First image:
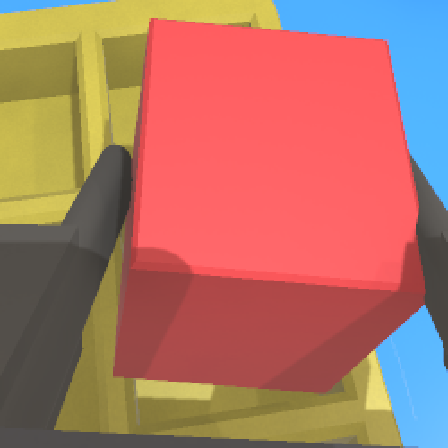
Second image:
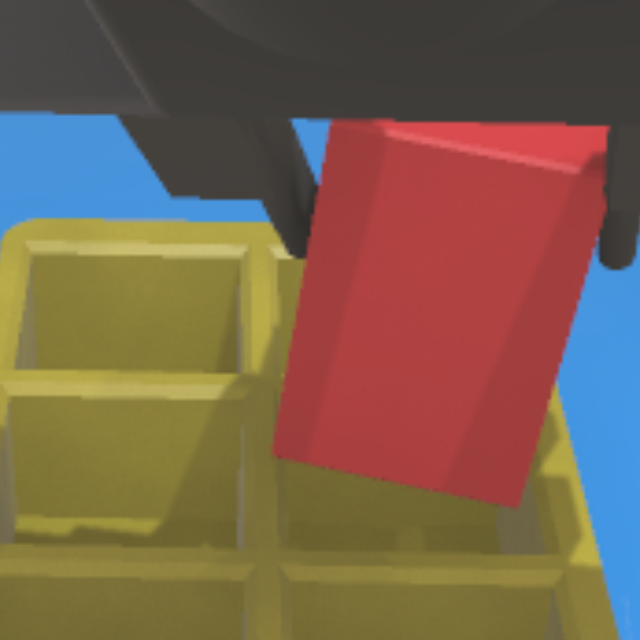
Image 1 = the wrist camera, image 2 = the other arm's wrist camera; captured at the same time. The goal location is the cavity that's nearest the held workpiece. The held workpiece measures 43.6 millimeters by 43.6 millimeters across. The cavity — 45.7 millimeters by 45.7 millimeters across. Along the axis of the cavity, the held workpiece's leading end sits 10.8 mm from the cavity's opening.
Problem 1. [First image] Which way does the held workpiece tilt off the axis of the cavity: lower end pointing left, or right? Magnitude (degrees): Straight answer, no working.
Left, 5°
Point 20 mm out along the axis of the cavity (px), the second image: [419, 377]
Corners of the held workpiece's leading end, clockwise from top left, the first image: [133, 177], [303, 192], [319, 389], [116, 373]
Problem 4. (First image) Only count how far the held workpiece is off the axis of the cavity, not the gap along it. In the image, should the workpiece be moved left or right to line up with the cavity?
Right
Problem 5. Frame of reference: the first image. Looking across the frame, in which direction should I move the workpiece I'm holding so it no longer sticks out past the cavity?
To the right.
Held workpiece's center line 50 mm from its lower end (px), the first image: [259, 177]
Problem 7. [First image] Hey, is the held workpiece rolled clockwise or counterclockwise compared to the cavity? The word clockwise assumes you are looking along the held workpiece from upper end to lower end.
Clockwise
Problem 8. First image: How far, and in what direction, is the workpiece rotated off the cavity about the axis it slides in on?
11 degrees clockwise
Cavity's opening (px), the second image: [409, 466]
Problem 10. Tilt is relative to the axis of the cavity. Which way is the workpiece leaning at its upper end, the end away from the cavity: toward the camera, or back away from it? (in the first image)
Back away from it
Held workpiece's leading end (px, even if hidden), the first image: [218, 274]
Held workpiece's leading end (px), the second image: [406, 415]
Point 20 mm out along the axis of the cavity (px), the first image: [228, 265]
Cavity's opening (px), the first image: [223, 293]
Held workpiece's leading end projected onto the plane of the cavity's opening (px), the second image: [400, 462]
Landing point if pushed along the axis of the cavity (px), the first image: [216, 289]
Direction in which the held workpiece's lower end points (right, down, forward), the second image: [-0.12, 0.77, 0.63]
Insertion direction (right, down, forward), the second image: [-0.02, 0.77, 0.64]
